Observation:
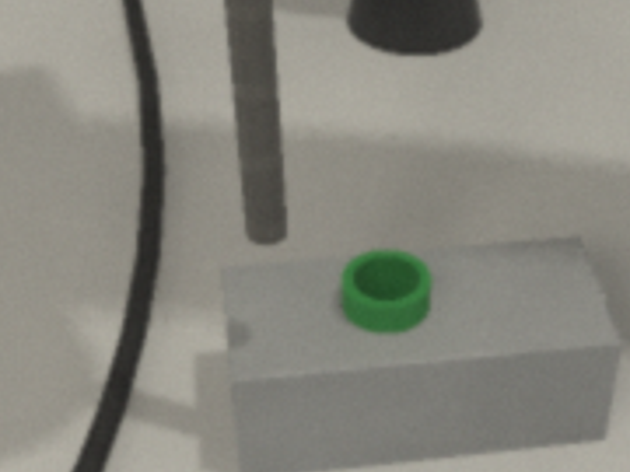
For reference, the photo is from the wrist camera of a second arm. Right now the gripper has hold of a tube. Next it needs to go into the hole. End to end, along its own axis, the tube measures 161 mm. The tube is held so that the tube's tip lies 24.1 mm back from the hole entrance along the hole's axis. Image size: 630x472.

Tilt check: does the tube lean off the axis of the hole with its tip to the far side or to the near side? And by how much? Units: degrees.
0 degrees

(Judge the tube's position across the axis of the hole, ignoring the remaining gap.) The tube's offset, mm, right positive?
-24.7 mm

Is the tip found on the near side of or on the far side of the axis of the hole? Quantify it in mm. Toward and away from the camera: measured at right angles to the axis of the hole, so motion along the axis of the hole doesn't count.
Near side, 12.3 mm

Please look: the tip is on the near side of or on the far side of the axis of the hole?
Near side

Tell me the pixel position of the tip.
(266, 232)

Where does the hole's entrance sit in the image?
(386, 278)

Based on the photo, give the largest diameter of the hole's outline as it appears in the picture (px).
68 px

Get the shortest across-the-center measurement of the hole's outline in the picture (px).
44 px

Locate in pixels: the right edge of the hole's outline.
(420, 276)

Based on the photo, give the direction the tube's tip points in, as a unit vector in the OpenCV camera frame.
[-0.03, 0.74, 0.68]

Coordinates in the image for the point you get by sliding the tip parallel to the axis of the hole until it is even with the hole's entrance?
(273, 320)

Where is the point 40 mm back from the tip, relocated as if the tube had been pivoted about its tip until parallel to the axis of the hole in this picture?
(253, 60)
